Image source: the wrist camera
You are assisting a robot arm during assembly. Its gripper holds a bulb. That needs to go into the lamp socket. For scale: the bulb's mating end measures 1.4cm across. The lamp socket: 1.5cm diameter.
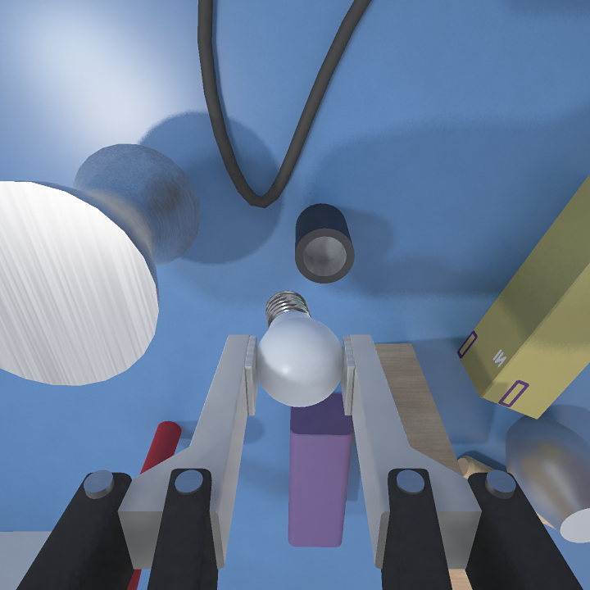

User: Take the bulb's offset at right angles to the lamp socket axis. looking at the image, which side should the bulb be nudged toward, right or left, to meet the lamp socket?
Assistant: right
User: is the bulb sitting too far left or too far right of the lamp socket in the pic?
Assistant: too far left
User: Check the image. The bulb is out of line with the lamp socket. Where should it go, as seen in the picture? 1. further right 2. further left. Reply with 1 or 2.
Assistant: 1
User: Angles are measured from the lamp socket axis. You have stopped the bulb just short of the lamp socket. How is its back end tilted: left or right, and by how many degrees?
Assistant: Right, 9°
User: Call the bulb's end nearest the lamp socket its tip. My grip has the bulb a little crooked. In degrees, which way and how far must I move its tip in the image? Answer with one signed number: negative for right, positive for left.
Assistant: -9°
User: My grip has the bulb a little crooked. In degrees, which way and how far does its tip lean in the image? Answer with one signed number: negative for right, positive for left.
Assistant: 9°
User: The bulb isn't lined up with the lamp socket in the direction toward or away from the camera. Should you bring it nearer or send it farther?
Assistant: Nearer
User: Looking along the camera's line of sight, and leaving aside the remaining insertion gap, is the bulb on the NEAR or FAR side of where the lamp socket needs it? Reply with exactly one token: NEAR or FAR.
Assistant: FAR
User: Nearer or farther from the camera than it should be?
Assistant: farther
